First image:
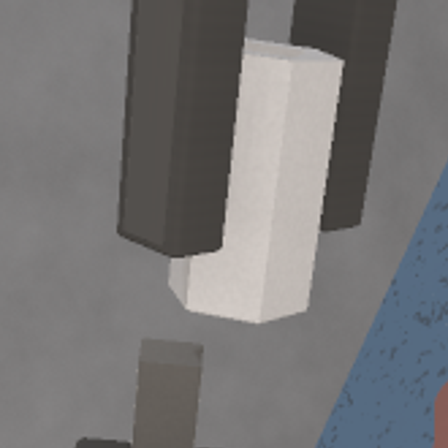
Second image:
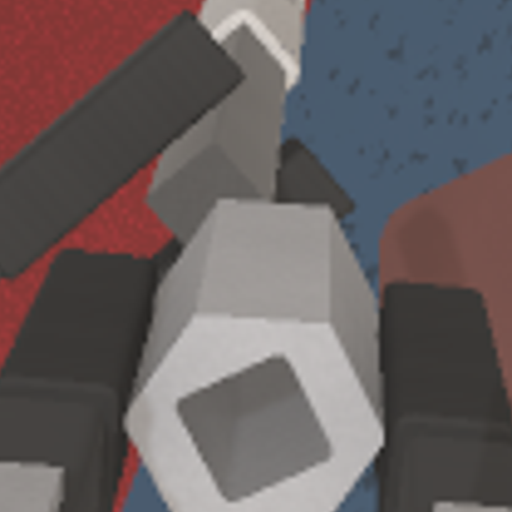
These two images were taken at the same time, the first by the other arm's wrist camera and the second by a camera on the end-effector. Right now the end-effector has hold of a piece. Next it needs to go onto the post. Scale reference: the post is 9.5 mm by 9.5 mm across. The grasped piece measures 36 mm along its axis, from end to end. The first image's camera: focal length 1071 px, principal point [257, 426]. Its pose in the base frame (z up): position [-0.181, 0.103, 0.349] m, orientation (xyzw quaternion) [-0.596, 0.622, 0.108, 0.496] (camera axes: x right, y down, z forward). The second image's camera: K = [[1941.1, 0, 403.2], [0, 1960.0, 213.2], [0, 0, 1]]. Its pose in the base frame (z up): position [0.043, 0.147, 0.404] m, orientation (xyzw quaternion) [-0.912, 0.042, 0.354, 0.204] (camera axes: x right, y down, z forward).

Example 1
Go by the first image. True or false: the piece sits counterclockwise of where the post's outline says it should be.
False.

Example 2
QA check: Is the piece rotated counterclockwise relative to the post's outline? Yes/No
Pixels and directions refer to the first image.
No
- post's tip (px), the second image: [209, 205]
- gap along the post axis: 9.2 mm
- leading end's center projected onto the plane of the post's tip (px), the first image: [230, 356]

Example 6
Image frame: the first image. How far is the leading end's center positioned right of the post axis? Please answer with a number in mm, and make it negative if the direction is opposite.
+8.9

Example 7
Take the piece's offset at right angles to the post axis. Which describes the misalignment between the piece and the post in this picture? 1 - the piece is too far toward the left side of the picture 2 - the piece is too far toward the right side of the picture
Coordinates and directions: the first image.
2
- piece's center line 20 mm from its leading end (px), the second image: [261, 363]
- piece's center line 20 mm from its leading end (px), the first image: [252, 164]
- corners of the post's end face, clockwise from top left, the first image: [142, 337], [203, 343], [202, 367], [138, 361]
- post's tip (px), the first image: [171, 352]

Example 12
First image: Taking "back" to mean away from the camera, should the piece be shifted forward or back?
forward
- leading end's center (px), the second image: [268, 293]
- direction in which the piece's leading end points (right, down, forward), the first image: [-0.12, 0.90, 0.43]
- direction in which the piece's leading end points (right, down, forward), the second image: [-0.04, -0.26, 0.96]
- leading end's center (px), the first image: [236, 299]
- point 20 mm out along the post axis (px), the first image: [183, 223]
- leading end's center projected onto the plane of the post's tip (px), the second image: [271, 266]
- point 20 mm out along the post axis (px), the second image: [196, 262]

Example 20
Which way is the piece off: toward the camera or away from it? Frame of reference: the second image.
Away from the camera, 5.3 mm.

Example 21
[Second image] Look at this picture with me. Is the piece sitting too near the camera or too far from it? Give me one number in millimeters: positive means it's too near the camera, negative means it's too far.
-5.3 mm
